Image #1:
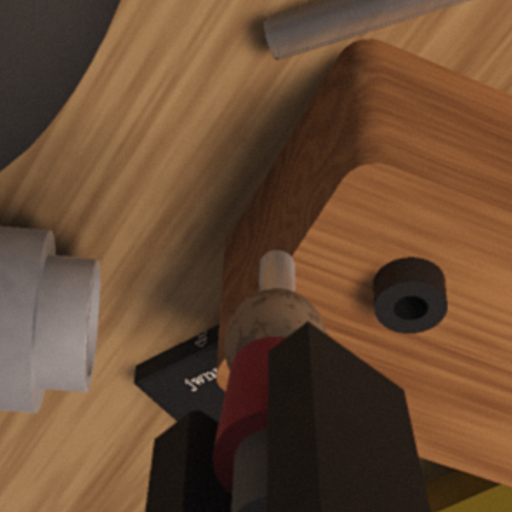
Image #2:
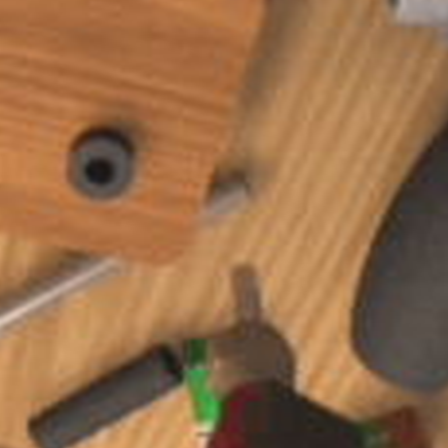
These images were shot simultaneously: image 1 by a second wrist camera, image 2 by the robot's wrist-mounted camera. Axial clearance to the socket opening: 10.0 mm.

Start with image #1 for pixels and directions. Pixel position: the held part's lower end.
[276, 264]

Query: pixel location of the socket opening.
[410, 308]

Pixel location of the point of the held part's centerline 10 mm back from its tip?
[276, 301]

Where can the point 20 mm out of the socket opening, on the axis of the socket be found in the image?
[418, 404]

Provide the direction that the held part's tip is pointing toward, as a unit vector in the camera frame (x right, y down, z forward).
[0.03, -0.54, 0.84]

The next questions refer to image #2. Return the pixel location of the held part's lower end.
[243, 273]

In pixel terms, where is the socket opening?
[99, 171]

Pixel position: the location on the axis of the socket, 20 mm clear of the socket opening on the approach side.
[92, 233]

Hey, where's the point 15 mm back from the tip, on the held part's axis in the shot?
[250, 342]

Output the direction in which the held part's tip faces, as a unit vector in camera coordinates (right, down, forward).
[-0.07, -0.78, 0.62]

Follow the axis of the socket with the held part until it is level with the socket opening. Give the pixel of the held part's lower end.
[240, 241]

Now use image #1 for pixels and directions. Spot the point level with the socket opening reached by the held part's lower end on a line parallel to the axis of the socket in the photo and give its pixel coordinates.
[278, 218]

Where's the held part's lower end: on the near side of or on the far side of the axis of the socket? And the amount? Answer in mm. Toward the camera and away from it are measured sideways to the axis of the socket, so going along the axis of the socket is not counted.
Near side, 19 mm

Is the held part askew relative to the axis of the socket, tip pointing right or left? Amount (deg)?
Left, 1°

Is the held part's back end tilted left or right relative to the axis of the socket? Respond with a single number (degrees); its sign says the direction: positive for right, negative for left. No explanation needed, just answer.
1

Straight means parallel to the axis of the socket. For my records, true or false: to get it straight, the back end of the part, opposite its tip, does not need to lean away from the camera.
False

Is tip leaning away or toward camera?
away

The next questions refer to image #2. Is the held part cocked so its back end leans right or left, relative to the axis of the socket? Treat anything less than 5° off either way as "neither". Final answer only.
neither

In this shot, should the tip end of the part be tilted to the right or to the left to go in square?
It should be tilted to the right.
